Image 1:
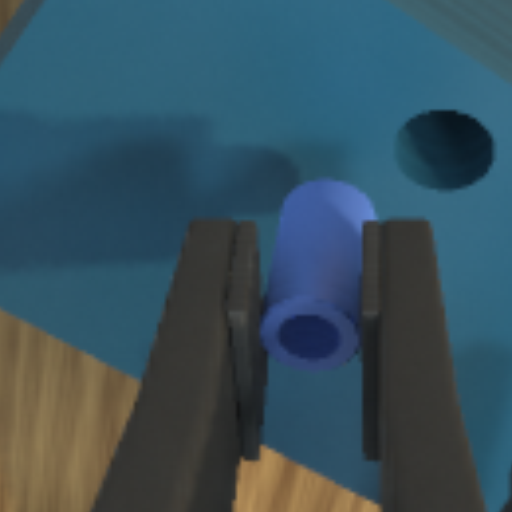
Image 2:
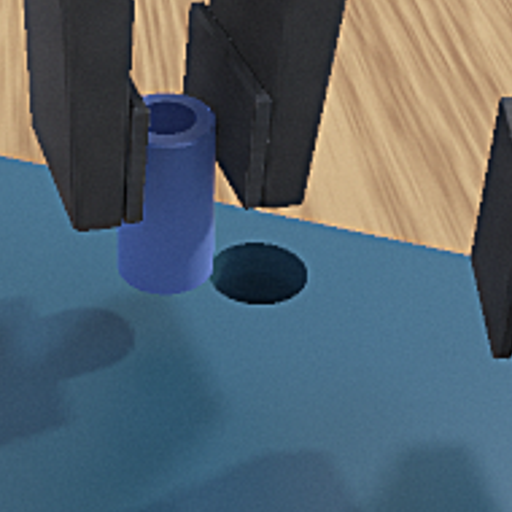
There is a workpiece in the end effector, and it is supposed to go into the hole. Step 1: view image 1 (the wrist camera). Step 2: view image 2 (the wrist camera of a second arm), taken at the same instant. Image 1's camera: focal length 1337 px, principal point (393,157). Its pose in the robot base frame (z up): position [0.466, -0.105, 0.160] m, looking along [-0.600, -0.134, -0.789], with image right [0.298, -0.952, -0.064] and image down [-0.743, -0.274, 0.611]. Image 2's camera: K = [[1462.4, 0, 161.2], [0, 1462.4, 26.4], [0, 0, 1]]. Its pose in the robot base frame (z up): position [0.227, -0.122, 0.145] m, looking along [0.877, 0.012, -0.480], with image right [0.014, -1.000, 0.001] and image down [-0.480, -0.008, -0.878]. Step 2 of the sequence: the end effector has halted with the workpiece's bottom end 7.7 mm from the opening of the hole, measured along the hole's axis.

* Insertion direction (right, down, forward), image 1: [0.06, -0.61, 0.79]
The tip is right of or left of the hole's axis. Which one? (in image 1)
Left
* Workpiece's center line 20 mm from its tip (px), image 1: (309,336)
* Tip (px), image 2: (165,263)
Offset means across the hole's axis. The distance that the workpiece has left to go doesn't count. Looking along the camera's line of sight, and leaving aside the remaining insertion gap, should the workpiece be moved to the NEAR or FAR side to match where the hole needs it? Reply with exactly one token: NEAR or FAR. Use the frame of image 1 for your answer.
NEAR
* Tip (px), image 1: (328,216)
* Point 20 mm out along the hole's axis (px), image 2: (263,137)
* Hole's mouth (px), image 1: (444,151)
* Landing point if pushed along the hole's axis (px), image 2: (165,315)
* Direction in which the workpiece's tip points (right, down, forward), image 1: [0.06, -0.61, 0.79]
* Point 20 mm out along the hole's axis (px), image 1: (437,262)
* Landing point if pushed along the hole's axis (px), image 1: (334,176)
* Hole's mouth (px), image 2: (257,272)
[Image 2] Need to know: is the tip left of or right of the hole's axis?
Left
